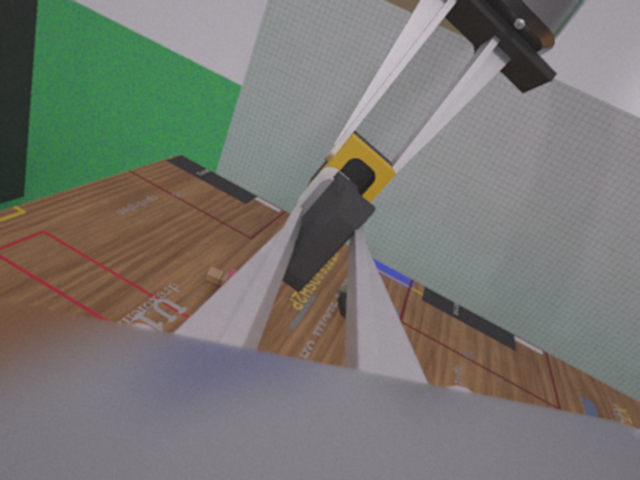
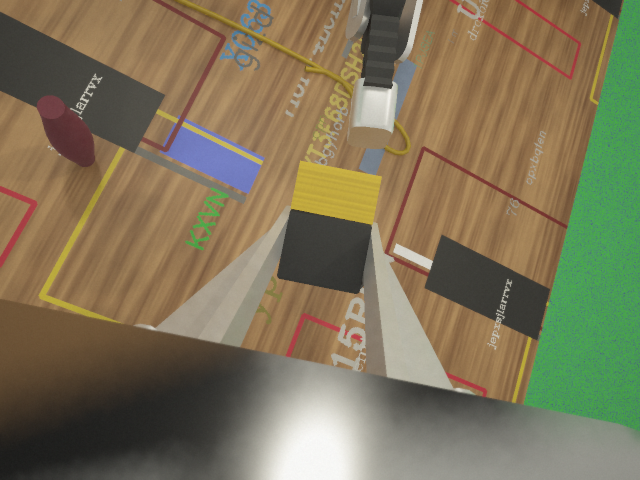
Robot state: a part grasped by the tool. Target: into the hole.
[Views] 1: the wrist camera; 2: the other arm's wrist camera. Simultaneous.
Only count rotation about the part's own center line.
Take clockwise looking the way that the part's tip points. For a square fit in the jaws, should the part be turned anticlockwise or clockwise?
Anticlockwise

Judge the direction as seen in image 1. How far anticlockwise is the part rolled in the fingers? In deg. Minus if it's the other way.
-29

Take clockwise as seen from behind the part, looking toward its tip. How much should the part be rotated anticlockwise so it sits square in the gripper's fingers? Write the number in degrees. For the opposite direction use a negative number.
29
